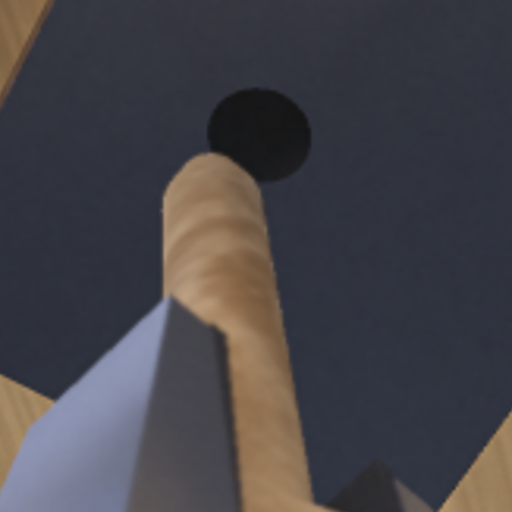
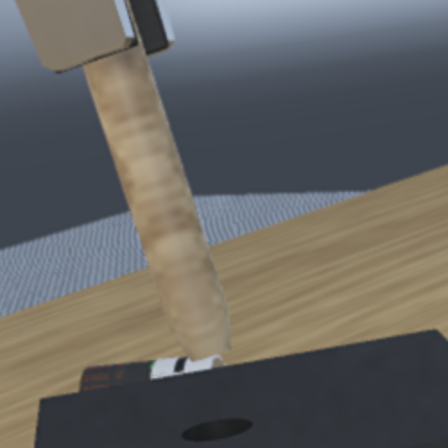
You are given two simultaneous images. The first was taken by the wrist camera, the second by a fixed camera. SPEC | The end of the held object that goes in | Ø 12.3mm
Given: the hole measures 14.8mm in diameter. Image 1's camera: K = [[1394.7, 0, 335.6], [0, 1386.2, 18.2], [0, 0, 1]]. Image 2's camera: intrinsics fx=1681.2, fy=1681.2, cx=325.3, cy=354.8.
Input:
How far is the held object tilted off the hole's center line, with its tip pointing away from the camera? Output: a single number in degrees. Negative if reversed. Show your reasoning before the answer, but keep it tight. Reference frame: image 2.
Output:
If it were straight, the held object would be seen about 77° from end-on
It's seen about 86° from end-on
Its back end leans 86 - 77 = 9° away from the camera, so its tip points towards the camera
=> -9

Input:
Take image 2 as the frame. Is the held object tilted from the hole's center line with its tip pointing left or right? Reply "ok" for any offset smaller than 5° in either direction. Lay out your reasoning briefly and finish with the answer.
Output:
Tip at (211, 355)
50 mm back along its center line: (131, 111)
If it were straight, that would be at (168, 102)
The difference has a component of 38.5 px left
At about 5.22 px/mm, that's 38.5 / 5.22 = 7.4 mm
Its back end leans asin(7.4 / 50) = 9° that way, so its tip points right
=> right

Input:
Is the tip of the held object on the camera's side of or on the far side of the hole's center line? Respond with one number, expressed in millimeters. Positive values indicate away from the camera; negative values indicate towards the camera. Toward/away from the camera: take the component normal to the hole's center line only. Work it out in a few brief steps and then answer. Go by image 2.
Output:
Image 2: tip at (211, 355), hole at (216, 429)
Image 1: tip at (210, 182), hole at (259, 136)
Let g be the gap along the axis, d the offset away from image 2's camera, and s the offset to the right in image 2
s ≈ 1.4 mm
In image 2 it looks 14.6 mm out along the axis: 0.96 g + 0.27 d = 14.6
In image 1 it looks -4.1 mm across the axis (right is positive): 0.98 d - 0.22 s = -4.1
Solving: g = 16.3 mm, d = -3.9 mm
=> -3.9
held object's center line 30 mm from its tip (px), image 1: (220, 294)
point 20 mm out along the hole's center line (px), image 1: (237, 202)
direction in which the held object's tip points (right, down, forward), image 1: [-0.12, -0.29, 0.95]
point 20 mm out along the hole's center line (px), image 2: (200, 334)
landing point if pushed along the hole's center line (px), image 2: (224, 433)
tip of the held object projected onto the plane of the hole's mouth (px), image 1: (230, 129)

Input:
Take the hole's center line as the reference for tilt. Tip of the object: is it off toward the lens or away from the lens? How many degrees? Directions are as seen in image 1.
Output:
Away from the lens, 7°
